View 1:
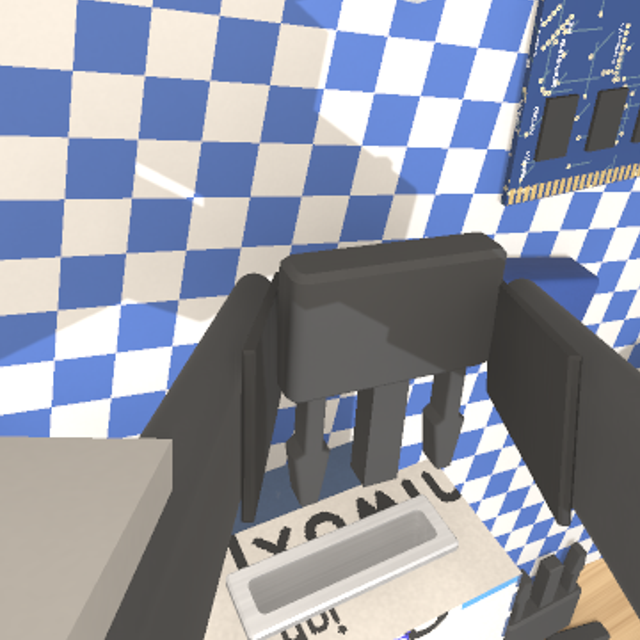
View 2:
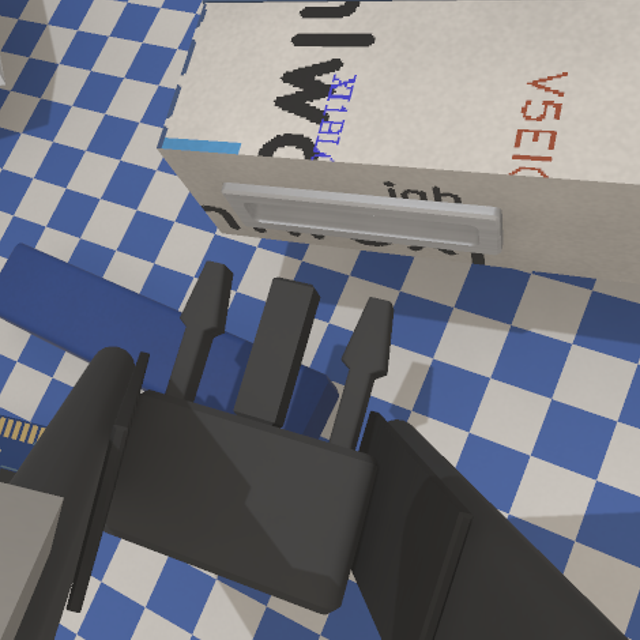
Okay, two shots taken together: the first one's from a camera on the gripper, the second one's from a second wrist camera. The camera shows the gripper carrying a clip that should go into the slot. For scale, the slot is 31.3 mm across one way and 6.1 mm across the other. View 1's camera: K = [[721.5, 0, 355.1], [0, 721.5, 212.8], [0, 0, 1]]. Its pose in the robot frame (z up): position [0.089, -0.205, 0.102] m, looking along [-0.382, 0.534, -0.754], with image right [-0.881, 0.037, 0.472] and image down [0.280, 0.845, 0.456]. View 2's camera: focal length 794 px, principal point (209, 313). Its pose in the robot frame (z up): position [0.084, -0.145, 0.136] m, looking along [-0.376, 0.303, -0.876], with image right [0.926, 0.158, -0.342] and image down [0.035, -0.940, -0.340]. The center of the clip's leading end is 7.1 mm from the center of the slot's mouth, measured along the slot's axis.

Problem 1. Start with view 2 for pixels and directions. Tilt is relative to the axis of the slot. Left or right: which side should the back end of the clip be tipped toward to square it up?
Right
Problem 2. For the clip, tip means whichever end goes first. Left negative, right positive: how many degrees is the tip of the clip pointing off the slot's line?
2°
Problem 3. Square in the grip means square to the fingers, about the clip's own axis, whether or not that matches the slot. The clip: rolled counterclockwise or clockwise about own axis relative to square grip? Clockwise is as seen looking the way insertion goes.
Counterclockwise
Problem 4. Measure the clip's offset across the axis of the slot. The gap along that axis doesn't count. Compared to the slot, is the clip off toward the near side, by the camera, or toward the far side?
Toward the far side, 9.6 mm.
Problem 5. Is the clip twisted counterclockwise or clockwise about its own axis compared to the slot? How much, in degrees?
4° clockwise
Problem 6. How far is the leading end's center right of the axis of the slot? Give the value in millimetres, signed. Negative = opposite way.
-5.6
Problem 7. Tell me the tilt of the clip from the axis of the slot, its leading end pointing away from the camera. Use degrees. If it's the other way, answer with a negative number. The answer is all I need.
-6
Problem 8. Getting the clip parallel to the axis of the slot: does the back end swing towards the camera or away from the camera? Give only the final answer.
Towards
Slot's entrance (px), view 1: (346, 557)
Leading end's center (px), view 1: (373, 474)
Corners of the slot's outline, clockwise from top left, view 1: (245, 581), (419, 507), (439, 535), (260, 616)
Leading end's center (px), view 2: (297, 284)
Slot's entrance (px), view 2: (356, 223)
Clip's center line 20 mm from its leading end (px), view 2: (258, 419)
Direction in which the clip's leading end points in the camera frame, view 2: [0.29, -0.94, 0.15]
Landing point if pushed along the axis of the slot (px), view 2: (309, 239)
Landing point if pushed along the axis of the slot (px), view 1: (369, 503)
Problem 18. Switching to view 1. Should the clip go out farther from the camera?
No
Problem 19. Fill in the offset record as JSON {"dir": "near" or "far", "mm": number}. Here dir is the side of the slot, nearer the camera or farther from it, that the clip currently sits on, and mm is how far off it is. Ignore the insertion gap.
{"dir": "far", "mm": 10.8}
